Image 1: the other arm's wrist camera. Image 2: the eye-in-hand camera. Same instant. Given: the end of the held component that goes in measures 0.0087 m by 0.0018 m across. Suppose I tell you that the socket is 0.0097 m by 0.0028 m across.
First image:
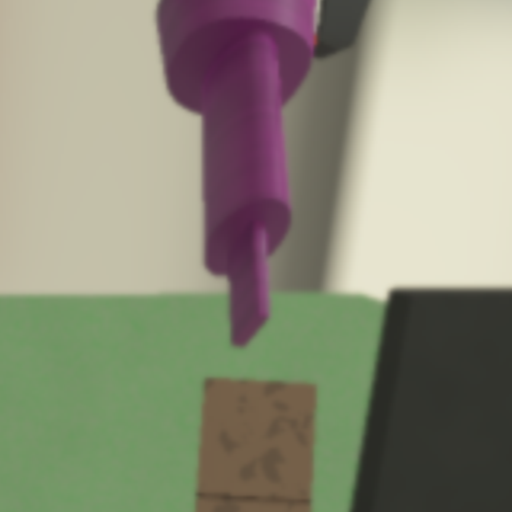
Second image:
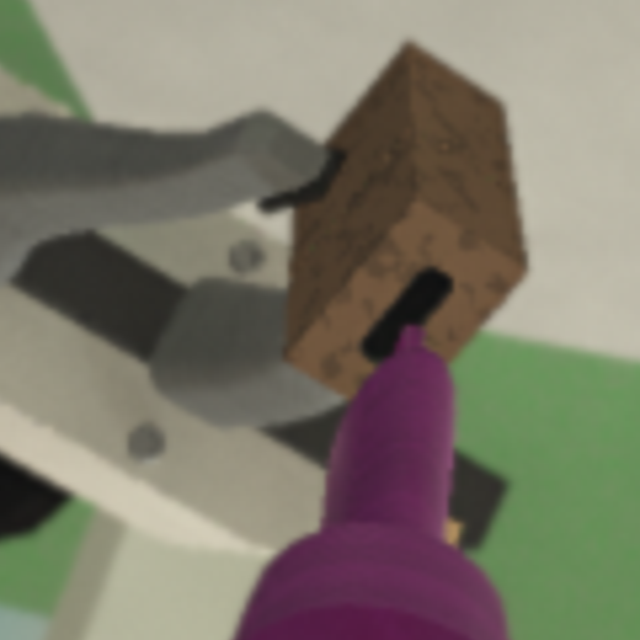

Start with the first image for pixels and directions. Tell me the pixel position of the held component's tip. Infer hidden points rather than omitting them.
(250, 331)
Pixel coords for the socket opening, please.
(258, 415)
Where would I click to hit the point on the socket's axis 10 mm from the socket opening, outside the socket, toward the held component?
(263, 332)
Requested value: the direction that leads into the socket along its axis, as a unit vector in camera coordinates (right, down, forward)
[-0.05, 0.95, -0.30]
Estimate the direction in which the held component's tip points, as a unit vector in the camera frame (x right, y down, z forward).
[0.05, 0.95, -0.29]
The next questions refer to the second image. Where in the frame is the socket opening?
(406, 316)
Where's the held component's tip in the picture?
(400, 371)
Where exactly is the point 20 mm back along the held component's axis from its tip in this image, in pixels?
(383, 521)
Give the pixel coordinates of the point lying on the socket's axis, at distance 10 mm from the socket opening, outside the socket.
(408, 385)
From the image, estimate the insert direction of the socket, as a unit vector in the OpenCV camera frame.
[-0.08, -0.34, 0.94]
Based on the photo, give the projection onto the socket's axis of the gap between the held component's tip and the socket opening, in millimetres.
10.5
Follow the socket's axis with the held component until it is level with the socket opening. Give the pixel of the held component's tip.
(398, 299)
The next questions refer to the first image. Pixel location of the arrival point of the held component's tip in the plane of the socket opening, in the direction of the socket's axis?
(244, 418)
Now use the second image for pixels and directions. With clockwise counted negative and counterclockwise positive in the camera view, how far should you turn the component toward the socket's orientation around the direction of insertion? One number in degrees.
-20°
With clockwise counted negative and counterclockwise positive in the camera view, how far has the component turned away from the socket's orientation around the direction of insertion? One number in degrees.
+20°
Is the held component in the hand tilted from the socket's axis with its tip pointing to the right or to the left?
right
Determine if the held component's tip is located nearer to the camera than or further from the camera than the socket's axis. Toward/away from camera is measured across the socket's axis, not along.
nearer
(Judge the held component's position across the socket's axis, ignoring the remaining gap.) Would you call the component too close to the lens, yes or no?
Yes
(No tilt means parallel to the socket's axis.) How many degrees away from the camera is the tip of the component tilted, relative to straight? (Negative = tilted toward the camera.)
3°
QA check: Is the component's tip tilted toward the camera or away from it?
The tip is tilted 3° away from the camera.
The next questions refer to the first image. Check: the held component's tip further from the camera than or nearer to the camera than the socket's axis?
further
